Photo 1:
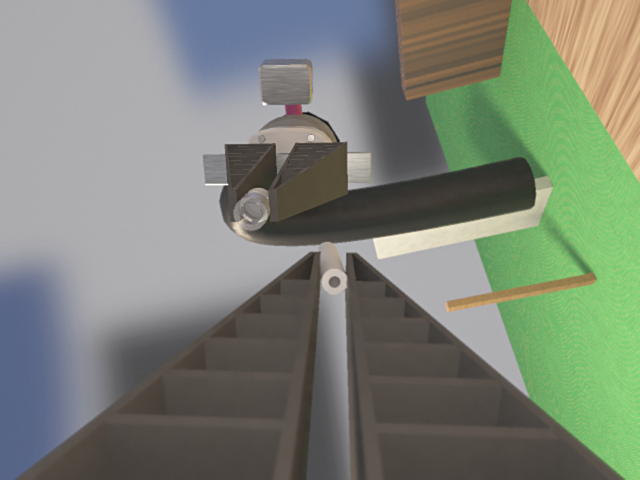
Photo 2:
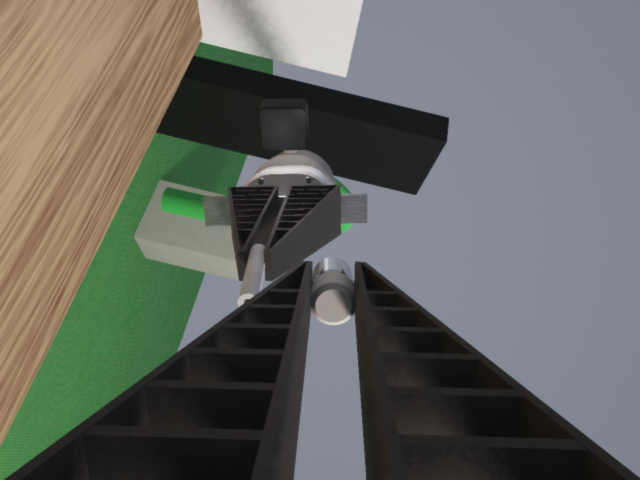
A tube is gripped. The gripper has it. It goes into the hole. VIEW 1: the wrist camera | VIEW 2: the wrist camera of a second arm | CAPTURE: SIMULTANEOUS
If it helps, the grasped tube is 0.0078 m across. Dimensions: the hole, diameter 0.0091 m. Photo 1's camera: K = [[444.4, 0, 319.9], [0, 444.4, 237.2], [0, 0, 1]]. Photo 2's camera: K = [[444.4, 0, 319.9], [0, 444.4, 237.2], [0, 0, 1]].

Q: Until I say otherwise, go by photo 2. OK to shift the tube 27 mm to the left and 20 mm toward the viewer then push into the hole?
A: Not yet. That move goes the wrong way. Swing the tube's tail end 4° to the right and 6° away from the viewer, pivoting on its tip. Shift the tube 27 mm to the right and 20 mm toward the viewer. Then slide it straight in.
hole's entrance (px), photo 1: x=250, y=214
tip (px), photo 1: x=327, y=251
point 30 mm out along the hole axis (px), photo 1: x=235, y=233
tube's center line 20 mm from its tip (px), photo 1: x=329, y=262
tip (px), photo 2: x=248, y=302
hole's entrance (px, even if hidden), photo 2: x=332, y=276
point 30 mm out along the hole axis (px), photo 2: x=331, y=249
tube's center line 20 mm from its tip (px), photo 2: x=253, y=277
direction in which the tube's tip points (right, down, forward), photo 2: [0.04, 0.39, -0.92]
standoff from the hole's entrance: 8 mm
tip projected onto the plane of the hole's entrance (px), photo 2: x=244, y=312
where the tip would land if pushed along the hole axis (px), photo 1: x=327, y=246
